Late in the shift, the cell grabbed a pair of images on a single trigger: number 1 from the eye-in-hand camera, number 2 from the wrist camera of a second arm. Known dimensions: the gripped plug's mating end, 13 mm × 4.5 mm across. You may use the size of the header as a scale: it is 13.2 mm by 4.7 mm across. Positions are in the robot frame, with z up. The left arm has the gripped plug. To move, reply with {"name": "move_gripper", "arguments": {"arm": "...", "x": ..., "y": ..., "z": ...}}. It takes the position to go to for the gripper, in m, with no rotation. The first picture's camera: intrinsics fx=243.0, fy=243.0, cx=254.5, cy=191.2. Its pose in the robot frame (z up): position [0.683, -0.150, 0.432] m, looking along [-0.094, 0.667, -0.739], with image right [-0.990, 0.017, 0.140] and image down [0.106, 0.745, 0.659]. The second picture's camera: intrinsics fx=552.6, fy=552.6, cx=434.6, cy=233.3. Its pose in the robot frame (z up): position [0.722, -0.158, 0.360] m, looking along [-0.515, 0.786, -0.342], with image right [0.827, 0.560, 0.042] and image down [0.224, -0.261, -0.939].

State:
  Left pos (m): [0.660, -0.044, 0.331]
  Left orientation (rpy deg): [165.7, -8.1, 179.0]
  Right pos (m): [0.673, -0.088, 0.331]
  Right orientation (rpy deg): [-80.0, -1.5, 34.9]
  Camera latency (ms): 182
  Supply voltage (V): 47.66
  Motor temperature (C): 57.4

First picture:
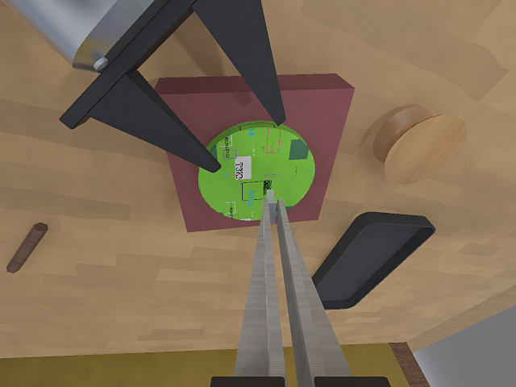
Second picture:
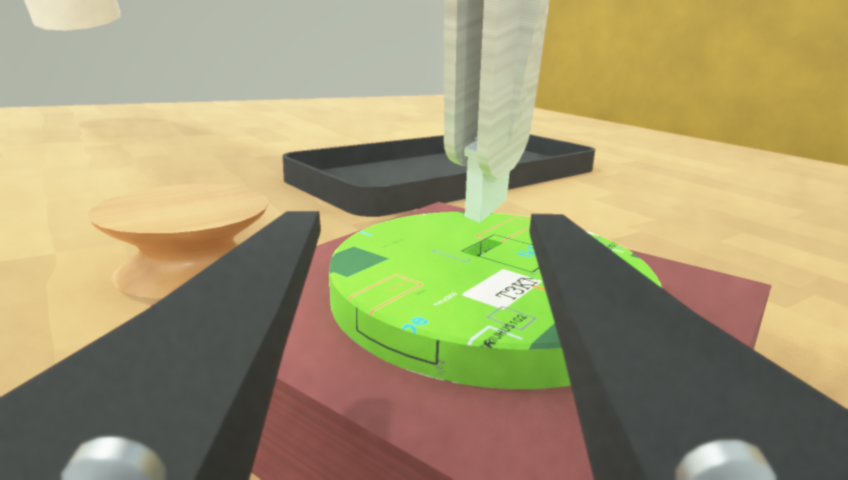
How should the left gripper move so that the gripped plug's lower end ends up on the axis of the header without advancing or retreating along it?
{"name": "move_gripper", "arguments": {"arm": "left", "x": 0.660, "y": -0.044, "z": 0.331}}

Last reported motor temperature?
57.4 C
